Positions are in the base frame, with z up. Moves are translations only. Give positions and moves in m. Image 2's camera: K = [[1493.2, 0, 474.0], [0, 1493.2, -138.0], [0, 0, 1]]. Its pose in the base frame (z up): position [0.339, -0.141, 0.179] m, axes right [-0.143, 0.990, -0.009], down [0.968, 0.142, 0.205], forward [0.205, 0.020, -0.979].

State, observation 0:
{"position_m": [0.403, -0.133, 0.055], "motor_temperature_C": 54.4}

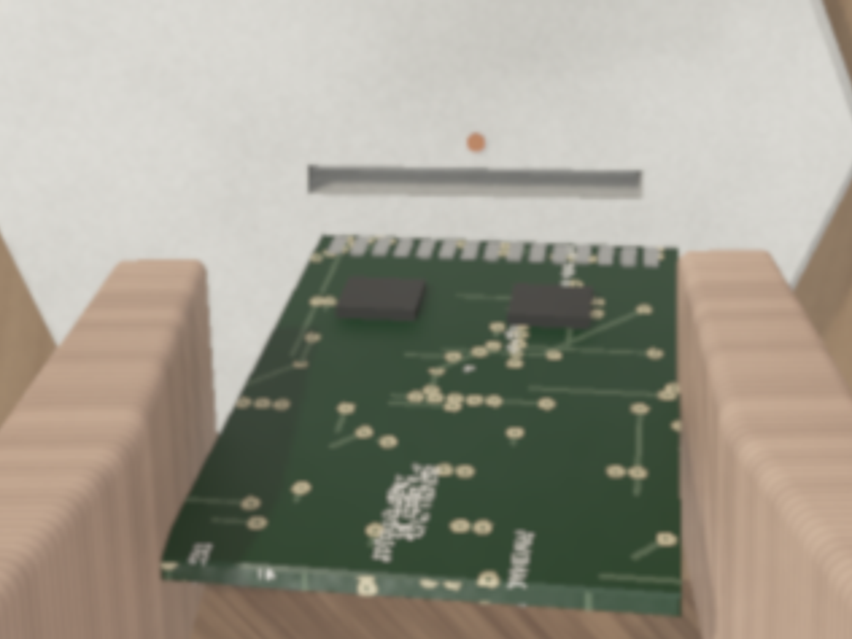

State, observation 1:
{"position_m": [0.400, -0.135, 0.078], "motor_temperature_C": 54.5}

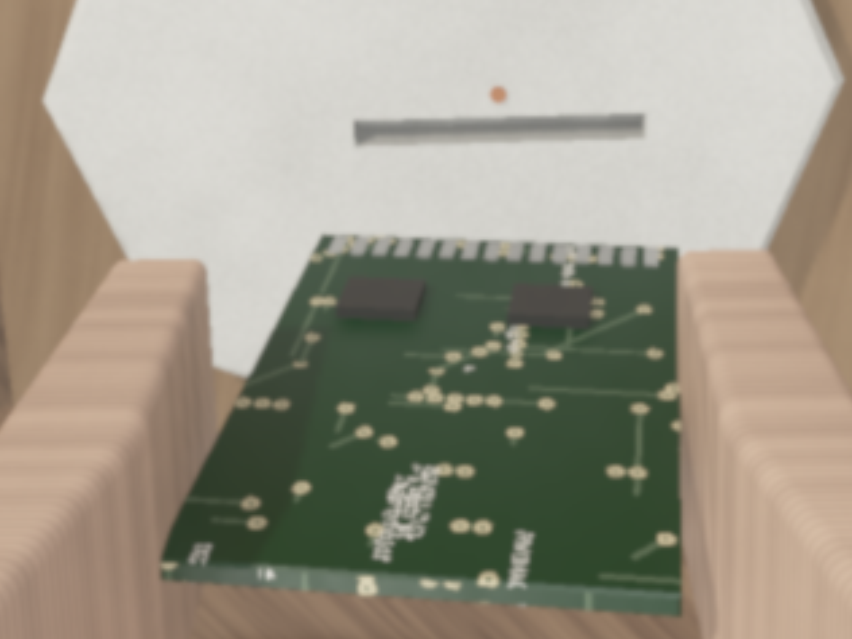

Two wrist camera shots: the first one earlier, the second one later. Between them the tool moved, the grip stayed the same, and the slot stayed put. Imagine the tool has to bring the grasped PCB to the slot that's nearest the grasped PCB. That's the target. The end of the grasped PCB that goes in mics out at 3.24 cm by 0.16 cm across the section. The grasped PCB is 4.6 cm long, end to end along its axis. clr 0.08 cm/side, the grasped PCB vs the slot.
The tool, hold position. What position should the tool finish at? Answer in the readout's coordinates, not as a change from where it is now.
[0.400, -0.135, 0.078]
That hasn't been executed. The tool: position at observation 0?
[0.403, -0.133, 0.055]
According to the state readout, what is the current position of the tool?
[0.400, -0.135, 0.078]
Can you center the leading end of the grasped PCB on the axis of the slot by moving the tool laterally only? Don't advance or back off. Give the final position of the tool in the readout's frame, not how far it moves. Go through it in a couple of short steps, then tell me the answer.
Now at [0.400, -0.135, 0.078]
Move by [0.004, 0.001, 0.000]
x: 0.400 + 0.004 = 0.404
y: -0.135 + 0.001 = -0.134
z: 0.078 + 0.000 = 0.078
=> [0.404, -0.134, 0.078]
